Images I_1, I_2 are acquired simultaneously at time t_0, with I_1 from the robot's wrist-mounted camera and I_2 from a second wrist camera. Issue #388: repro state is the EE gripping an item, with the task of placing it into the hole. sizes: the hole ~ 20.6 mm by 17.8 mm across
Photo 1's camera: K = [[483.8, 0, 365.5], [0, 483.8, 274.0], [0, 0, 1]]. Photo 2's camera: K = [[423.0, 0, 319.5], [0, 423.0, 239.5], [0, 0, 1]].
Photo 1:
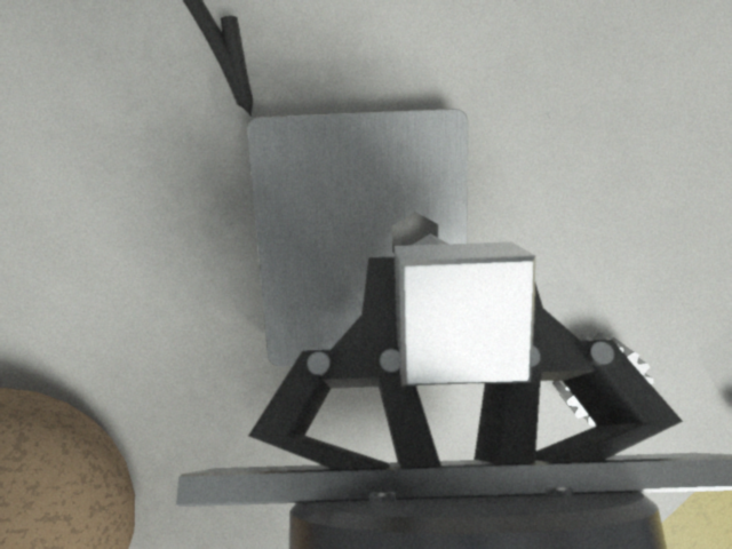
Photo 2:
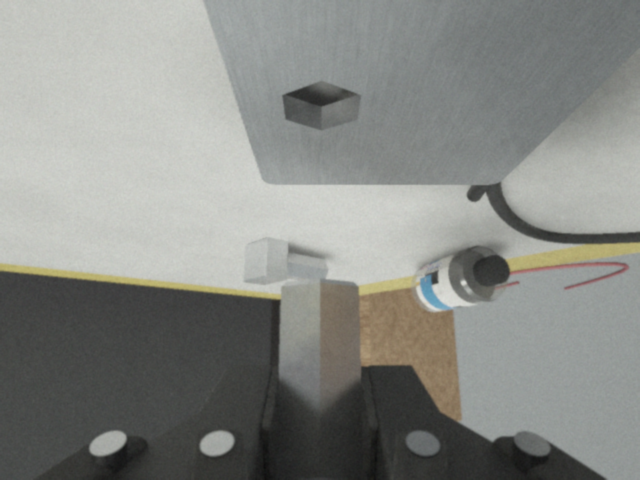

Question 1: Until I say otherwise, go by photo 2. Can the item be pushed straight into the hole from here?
Yes. It's lined up and straight, so slide it straight in.
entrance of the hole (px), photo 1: [415, 238]
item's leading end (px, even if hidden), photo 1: [430, 262]
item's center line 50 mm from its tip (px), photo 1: [462, 315]
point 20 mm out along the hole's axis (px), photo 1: [421, 247]
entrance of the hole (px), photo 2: [321, 108]
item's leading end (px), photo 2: [320, 284]
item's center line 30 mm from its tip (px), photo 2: [319, 442]
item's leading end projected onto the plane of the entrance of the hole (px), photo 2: [320, 106]
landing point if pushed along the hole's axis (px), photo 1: [416, 240]
